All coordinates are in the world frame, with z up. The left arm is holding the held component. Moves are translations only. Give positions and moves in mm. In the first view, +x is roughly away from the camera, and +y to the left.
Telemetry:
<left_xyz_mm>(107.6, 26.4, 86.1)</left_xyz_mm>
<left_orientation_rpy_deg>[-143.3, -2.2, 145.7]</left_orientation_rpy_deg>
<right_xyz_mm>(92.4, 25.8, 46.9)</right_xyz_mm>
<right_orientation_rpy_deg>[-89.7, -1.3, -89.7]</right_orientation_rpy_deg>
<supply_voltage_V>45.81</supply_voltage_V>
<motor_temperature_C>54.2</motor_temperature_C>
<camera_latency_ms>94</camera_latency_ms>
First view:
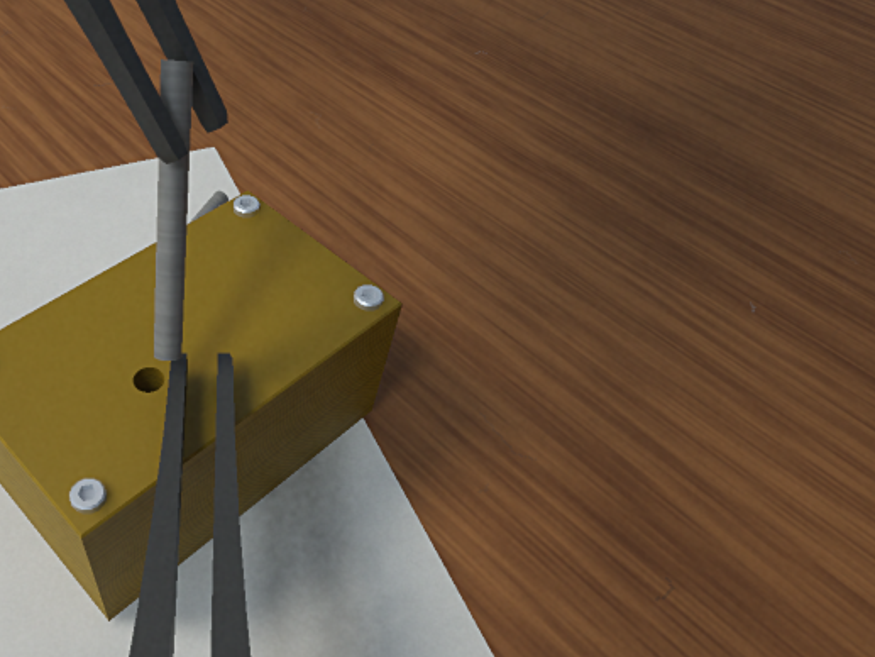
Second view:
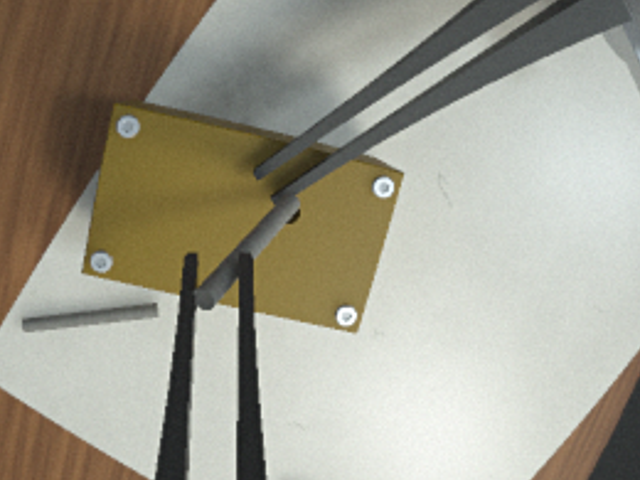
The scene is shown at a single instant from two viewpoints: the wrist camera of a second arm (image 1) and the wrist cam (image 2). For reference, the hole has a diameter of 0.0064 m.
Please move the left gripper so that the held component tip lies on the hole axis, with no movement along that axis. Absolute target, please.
(109.9, 30.9, 86.1)

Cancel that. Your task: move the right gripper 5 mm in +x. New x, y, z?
(97.4, 25.8, 46.9)
